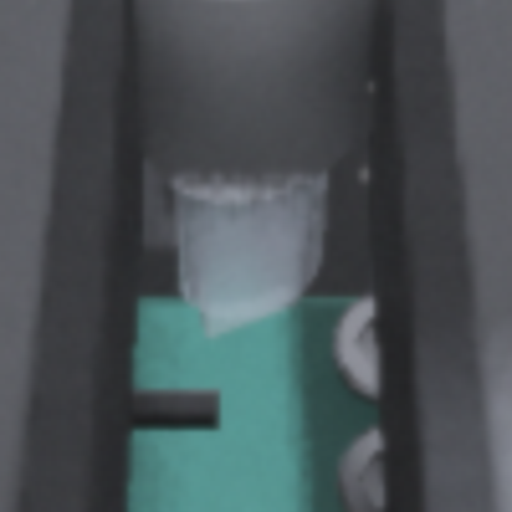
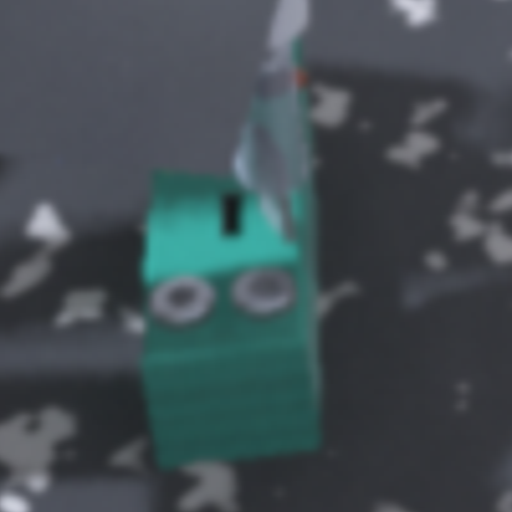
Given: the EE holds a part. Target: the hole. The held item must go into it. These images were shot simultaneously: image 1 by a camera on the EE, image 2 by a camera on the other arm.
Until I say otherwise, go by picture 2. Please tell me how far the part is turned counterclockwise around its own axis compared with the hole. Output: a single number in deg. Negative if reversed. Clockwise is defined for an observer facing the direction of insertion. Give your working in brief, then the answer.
Across its bottom, its midline runs from [273, 228] to [285, 223]
Matched to the hole, that would run from [273, 226] to [285, 225]
So it's rolled about 20° counterclockwise
Answer: 20

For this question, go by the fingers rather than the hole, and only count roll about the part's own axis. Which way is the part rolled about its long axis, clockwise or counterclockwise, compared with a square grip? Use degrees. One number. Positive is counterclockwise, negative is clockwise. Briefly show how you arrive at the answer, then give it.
Across its bottom, its midline runs from [273, 228] to [285, 223]
Square in the fingers, that would run from [273, 226] to [285, 225]
So it's rolled about 20° counterclockwise
Answer: 20

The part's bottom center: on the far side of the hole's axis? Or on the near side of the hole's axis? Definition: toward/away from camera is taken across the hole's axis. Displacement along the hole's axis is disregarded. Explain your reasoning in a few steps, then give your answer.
Picture 2: bottom at [279, 226], hole at [232, 214]
Picture 1: bottom at [249, 312], hole at [162, 410]
Let g be the gap along the axis, d the offset away from picture 2's camera, and s the offset to the right in picture 2
s ≈ 3.8 mm
In picture 2 it looks -1.6 mm out along the axis: 0.79 g + 0.62 d - 0.01 s = -1.6
In picture 1 it looks 5.1 mm across the axis (right is positive): -1.0 d + 0.01 s = 5.1
Solving: g = 2.0 mm, d = -5.1 mm
Answer: Near side

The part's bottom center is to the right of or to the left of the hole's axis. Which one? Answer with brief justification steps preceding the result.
Bottom at [279, 226], hole at [232, 214]
Gap along the axis ≈ 1.9 mm
Pushed straight in, it lands at [281, 243]
Its miss has a component of 44.8 px right
Scale that way ≈ 11.82 px/mm
Offset = 44.8 / 11.82 = 3.8 mm
Answer: Right

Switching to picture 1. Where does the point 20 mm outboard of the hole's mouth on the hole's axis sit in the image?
[152, 240]

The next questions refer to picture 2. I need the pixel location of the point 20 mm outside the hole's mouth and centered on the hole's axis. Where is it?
[205, 27]

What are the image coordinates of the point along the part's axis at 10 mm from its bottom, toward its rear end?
[266, 134]

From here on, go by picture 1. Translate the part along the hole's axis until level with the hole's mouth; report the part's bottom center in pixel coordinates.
[249, 327]
